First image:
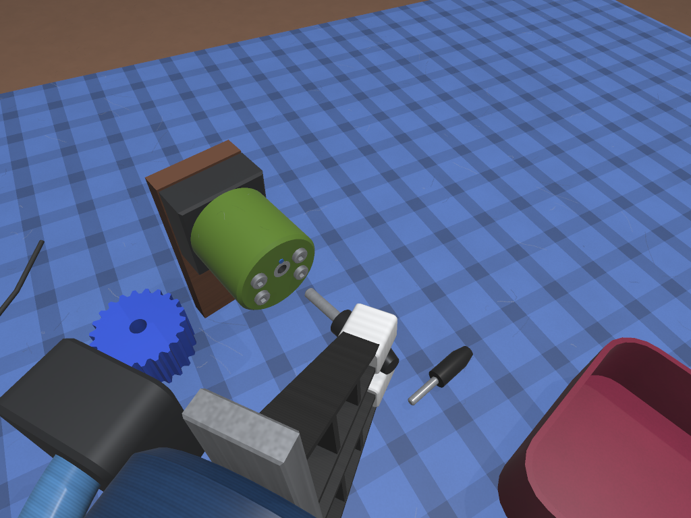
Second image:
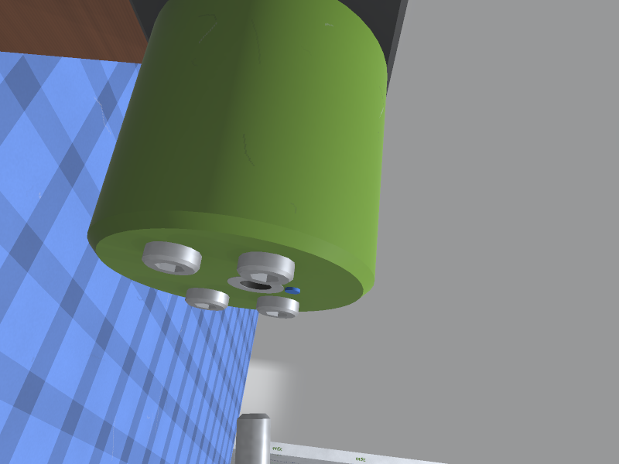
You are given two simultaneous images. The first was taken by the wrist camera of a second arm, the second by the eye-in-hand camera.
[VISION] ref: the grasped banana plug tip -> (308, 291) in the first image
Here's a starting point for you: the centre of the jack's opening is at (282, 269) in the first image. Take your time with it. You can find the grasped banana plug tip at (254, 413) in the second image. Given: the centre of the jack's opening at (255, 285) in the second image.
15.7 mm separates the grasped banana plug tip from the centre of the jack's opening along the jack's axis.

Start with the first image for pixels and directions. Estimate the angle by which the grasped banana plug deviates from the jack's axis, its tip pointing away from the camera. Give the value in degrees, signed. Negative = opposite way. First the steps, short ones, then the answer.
Tip at (308, 291)
30 mm back along its center line: (365, 343)
If it were straight, that would be at (365, 349)
The difference has a component of 3.2 px closer to the camera
At about 0.96 px/mm, that's 3.2 / 0.96 = 3.3 mm
Its back end leans asin(3.3 / 30) = 6° that way, so its tip points farther from the camera
So: 6
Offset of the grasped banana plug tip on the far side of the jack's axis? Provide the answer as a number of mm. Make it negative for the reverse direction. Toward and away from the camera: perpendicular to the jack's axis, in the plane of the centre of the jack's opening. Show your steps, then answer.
The first image: tip at (308, 291), jack at (282, 269)
The second image: tip at (254, 413), jack at (255, 285)
Let g be the gap along the axis, d the offset away from the first image's camera, and s the offset to the right in the first image
s ≈ 0.9 mm
In the first image it looks 12.2 mm out along the axis: 0.85 g + 0.53 d = 12.2
In the second image it looks 2.3 mm across the axis (right is positive): -0.85 d + 0.52 s = 2.3
Solving: g = 15.7 mm, d = -2.2 mm
So: -2.2
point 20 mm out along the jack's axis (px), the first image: (315, 303)
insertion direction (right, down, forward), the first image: [-0.66, -0.60, 0.45]
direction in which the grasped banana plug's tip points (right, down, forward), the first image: [-0.66, -0.51, 0.54]
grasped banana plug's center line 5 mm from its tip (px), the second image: (252, 460)
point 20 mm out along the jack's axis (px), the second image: (228, 450)
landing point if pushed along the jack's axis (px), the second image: (272, 287)
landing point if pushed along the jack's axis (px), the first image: (281, 265)
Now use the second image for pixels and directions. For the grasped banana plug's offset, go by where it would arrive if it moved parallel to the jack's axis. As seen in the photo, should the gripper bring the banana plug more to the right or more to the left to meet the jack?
It should bring it more to the left.
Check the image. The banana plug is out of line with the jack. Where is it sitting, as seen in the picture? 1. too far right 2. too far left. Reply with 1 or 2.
1
